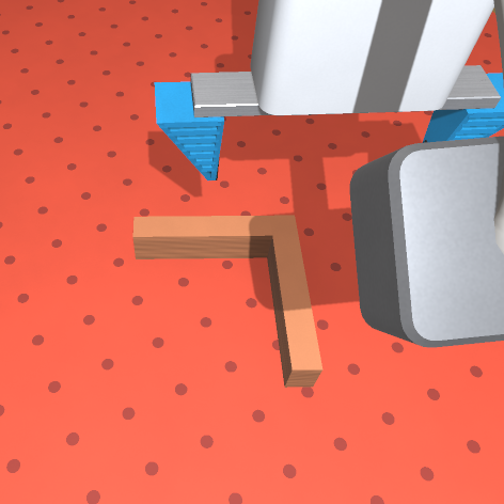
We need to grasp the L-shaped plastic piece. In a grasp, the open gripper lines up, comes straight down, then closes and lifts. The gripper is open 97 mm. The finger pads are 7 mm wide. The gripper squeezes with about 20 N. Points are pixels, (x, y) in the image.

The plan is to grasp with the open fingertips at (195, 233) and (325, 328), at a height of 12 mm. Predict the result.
A finger hits the L-shaped plastic piece on the way in.
